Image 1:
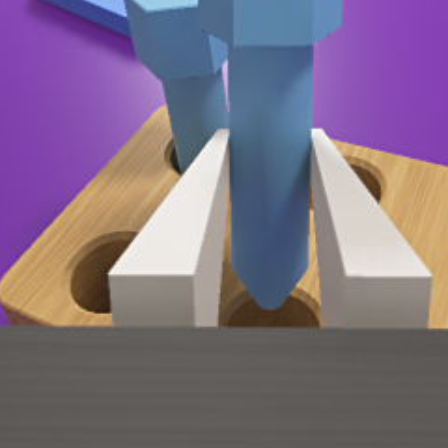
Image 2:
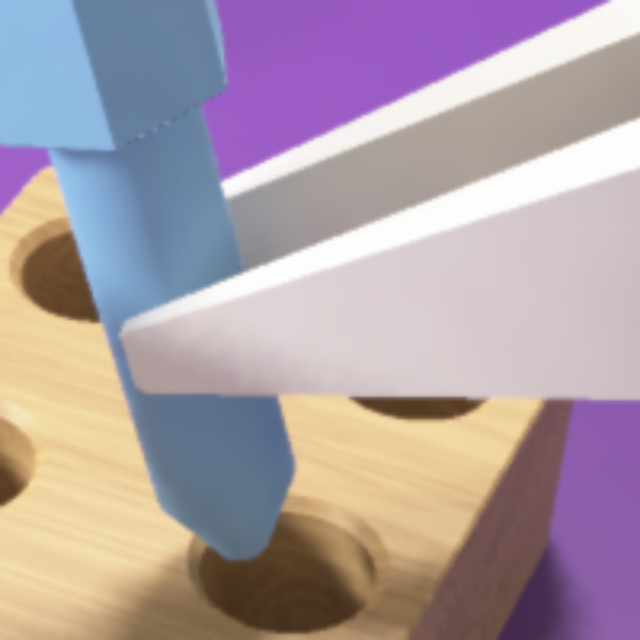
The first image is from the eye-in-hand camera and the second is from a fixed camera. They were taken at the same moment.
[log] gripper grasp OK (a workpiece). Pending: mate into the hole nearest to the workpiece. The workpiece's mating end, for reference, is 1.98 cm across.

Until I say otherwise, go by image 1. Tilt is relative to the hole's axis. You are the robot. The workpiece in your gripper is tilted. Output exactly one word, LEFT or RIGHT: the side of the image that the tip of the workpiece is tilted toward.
LEFT

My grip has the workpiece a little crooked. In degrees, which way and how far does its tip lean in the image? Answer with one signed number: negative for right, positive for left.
5.9°

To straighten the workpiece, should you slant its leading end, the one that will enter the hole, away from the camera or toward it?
away

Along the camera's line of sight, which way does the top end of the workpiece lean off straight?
Away from the camera

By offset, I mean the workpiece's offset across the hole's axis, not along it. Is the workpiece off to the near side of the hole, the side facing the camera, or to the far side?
far

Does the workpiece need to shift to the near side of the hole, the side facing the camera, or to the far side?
near

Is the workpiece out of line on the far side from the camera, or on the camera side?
On the far side from the camera, 6 mm.
